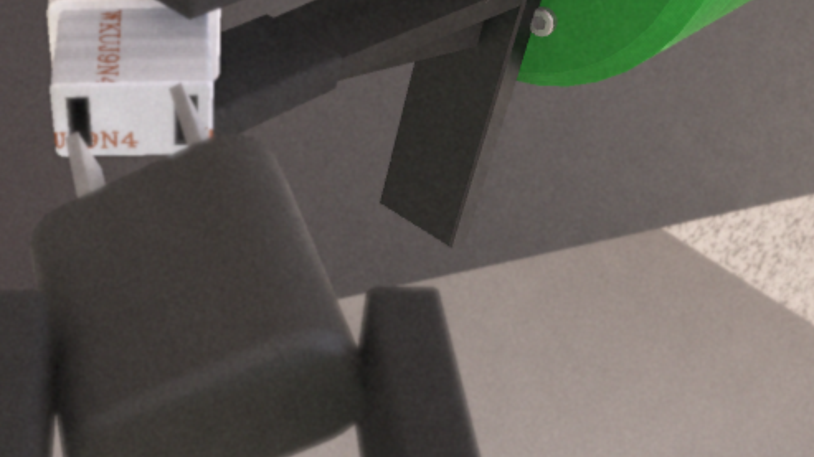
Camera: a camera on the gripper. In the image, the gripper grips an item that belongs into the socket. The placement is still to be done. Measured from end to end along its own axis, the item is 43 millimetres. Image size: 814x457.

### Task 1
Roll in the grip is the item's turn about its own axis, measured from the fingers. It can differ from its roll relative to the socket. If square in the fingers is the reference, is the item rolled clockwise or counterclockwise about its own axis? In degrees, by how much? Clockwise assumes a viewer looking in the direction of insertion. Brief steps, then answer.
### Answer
Across its leading end, its midline runs from [77, 154] to [191, 100]
Square in the fingers, that would run from [70, 136] to [196, 119]
So it's rolled about 22° counterclockwise
Answer: 22° counterclockwise
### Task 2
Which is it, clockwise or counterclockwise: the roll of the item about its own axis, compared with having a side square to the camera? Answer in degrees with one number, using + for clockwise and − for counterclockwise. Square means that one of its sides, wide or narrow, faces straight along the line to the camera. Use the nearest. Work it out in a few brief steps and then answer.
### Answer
Across its leading end, its midline runs from [77, 154] to [191, 100]
Square to the camera, that would run from [72, 145] to [194, 109]
So it's rolled about 12° counterclockwise
Answer: -12
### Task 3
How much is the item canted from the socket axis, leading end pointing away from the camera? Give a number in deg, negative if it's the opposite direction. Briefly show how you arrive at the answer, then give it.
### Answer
If it were straight, the item would be seen about 39° from end-on
It's seen about 39° from end-on
Its rear end leans 39 - 39 = 0°
Answer: 0
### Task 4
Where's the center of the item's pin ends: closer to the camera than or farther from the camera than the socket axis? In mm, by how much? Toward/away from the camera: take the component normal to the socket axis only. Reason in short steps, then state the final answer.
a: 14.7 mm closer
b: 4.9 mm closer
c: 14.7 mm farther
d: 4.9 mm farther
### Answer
Leading end at [133, 127], socket at [132, 121]
Gap along the axis ≈ 7.3 mm
Pushed straight in, it lands at [134, 88]
Its miss has a component of 33.0 px closer to the camera
Scale that way ≈ 6.75 px/mm
Offset = 33.0 / 6.75 = 4.9 mm
Answer: b
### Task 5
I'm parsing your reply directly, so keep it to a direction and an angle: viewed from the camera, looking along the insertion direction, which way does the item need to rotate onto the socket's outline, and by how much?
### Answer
clockwise 22°
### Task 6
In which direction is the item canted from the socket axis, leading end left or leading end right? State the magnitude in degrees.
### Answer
11° left
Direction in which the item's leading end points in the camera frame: [-0.16, -0.65, 0.74]
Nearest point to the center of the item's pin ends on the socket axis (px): [131, 160]
